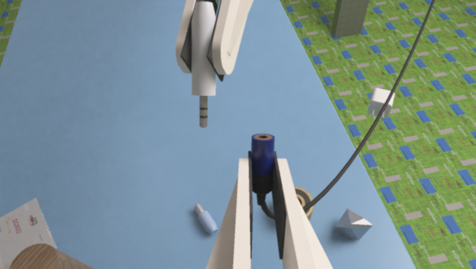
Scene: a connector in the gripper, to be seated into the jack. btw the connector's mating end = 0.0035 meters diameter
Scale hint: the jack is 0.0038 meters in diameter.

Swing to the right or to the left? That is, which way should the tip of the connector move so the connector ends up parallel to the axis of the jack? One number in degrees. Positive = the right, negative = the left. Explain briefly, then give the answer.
Tip at [203, 127]
50 mm back along its center line: [204, 6]
If it were straight, that would be at [200, 4]
The difference has a component of 2.2 px to the right
At about 2.5 px/mm, that's 2.2 / 2.5 = 0.9 mm
Its rear end leans asin(0.9 / 50) = 1° that way, so its tip points to the left
Answer: 1
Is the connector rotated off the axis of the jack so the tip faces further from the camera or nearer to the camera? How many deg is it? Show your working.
If it were straight, the connector would be seen about 74° from end-on
It's seen about 81° from end-on
Its rear end leans 81 - 74 = 7° further from the camera, so its tip points nearer to the camera
Answer: 7° nearer
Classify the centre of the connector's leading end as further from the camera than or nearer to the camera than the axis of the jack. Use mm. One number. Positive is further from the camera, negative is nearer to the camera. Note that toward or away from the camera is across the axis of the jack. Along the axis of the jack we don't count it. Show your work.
Tip at [203, 127], jack at [263, 137]
Gap along the axis ≈ 0.2 mm
Pushed straight in, it lands at [203, 127]
Its miss has a component of 9.1 px further from the camera
Scale that way ≈ 0.7 px/mm
Offset = 9.1 / 0.7 = 13.0 mm
Answer: 13.0
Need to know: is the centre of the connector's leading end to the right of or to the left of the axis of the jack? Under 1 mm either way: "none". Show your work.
Tip at [203, 127], jack at [263, 137]
Gap along the axis ≈ 0.2 mm
Pushed straight in, it lands at [203, 127]
Its miss has a component of 59.6 px to the left
Scale that way ≈ 2.39 px/mm
Offset = 59.6 / 2.39 = 24.9 mm
Answer: Left
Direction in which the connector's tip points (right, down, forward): [-0.02, 0.98, 0.18]
